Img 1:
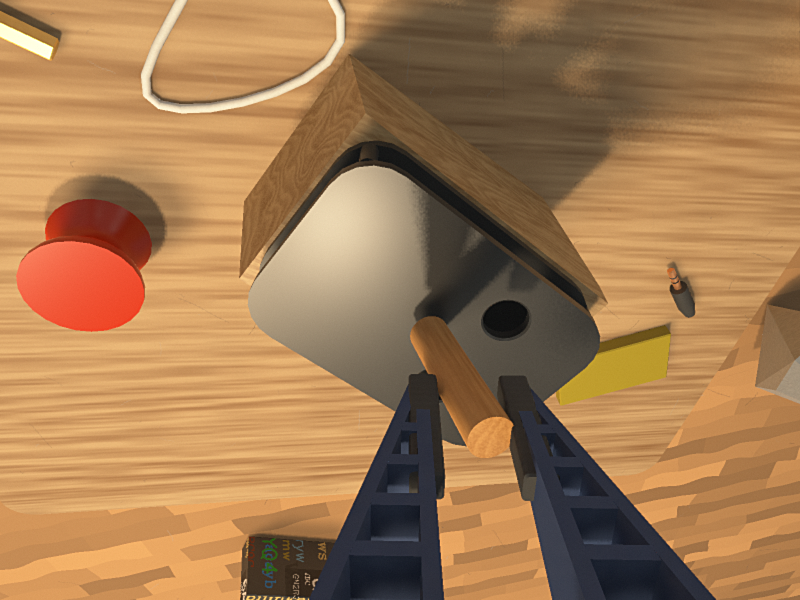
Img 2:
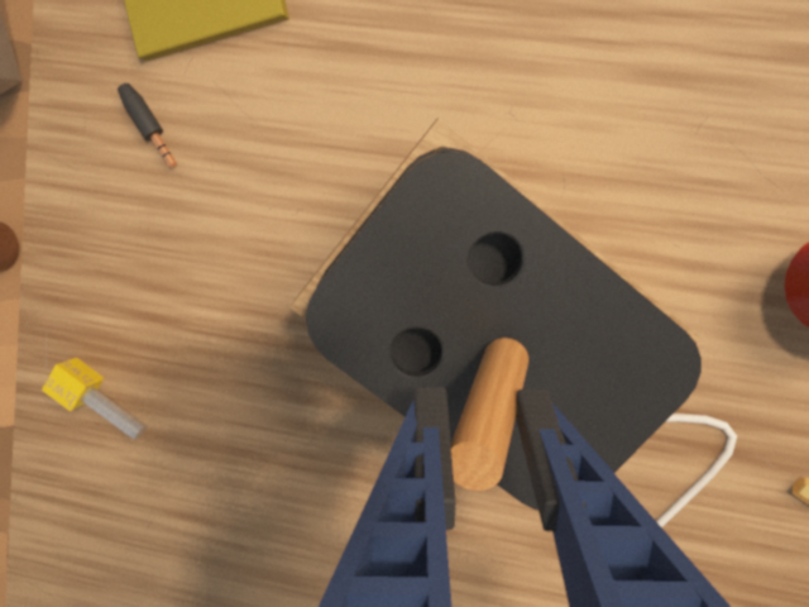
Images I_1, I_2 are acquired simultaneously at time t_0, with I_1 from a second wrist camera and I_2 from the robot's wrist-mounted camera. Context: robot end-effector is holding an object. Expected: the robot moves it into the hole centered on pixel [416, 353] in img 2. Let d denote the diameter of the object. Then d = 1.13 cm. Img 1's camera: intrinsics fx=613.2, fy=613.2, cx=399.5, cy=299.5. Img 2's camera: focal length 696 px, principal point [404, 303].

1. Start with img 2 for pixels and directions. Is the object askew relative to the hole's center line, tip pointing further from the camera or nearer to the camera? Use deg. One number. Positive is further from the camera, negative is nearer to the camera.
-3
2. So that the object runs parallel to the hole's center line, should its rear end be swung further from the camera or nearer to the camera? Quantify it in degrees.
3 deg nearer
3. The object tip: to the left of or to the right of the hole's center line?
right
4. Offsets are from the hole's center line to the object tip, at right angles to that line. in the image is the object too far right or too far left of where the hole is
too far right
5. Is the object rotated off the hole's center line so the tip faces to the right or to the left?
right
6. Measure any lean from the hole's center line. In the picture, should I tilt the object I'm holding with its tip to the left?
Yes
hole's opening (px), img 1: [506, 320]
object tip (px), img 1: [428, 333]
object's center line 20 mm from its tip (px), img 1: [450, 370]
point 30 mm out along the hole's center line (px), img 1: [522, 388]
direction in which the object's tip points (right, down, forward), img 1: [-0.24, -0.43, 0.87]
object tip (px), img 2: [506, 358]
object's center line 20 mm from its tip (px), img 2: [494, 396]
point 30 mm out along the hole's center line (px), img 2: [417, 399]
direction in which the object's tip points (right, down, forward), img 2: [0.26, -0.37, 0.89]
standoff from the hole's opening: 6 mm
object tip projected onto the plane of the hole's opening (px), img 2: [503, 351]
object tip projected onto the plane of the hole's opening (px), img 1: [428, 322]
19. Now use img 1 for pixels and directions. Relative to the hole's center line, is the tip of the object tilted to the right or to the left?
left
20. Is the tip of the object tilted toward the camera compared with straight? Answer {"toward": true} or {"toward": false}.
{"toward": false}
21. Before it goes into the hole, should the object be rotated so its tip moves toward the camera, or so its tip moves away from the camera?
It should be rotated so its tip moves toward the camera.
